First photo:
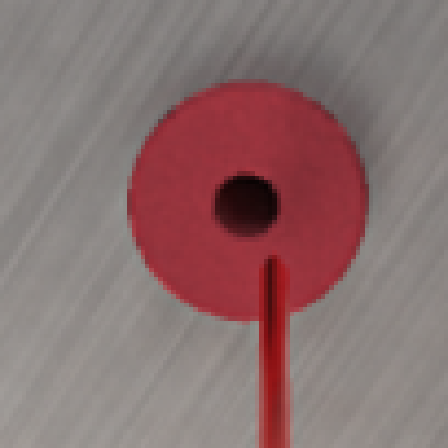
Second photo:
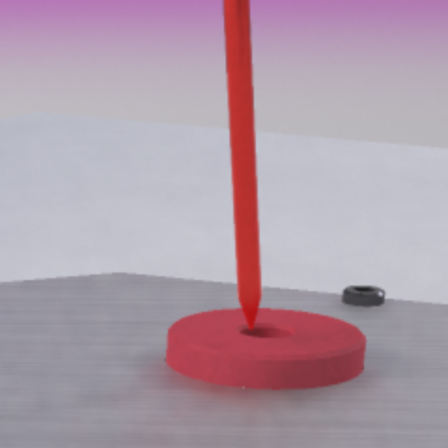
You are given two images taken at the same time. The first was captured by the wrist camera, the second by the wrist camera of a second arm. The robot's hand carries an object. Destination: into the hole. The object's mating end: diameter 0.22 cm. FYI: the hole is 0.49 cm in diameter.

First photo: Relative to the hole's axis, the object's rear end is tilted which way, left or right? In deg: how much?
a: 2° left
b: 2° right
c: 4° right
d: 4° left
c
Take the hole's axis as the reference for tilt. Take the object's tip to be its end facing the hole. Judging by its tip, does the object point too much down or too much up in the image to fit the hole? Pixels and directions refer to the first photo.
up
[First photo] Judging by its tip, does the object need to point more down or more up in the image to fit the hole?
down
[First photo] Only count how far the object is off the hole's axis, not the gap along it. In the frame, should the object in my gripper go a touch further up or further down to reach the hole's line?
up
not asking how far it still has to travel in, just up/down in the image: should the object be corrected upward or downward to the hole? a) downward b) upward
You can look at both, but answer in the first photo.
b
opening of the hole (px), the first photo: (246, 206)
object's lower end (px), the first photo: (274, 255)
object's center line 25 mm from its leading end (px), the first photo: (274, 412)
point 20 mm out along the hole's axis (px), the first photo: (222, 261)
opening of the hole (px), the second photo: (265, 330)
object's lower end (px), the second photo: (251, 328)
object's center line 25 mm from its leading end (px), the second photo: (238, 59)
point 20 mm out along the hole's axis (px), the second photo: (284, 114)
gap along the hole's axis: 1 mm
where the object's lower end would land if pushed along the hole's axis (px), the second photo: (250, 340)
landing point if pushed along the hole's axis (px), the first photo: (275, 252)
